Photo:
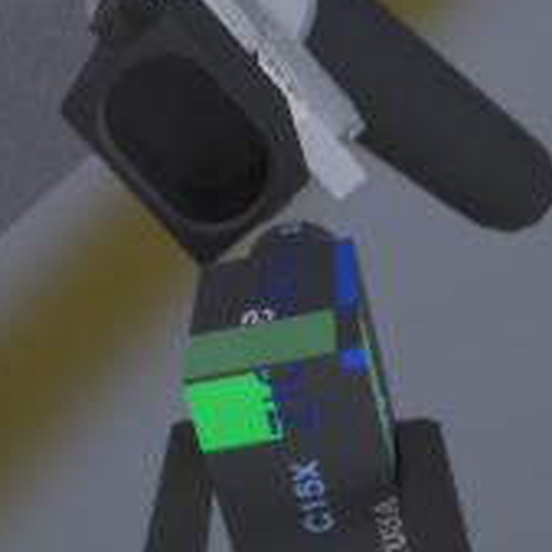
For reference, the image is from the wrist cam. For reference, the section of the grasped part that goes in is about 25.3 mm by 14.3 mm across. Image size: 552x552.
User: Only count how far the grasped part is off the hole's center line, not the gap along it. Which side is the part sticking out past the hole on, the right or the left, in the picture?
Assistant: right
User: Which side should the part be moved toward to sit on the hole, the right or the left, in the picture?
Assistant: left
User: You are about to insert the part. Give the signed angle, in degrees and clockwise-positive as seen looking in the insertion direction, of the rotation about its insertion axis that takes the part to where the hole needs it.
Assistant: -27°
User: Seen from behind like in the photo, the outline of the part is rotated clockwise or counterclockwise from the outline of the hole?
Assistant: clockwise
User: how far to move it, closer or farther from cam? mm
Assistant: closer, 23.4 mm
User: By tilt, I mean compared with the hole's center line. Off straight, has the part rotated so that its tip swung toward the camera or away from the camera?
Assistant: Toward the camera
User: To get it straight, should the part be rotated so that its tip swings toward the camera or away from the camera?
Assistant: Away from the camera
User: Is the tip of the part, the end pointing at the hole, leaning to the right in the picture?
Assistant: Yes
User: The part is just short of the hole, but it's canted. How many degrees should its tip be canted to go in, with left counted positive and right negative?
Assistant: +5°
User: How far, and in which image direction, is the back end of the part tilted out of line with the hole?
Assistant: 5° to the left
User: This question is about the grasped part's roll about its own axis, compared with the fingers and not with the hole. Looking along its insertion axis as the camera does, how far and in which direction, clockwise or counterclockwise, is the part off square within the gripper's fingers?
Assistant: It's 12° counterclockwise off square in the fingers.
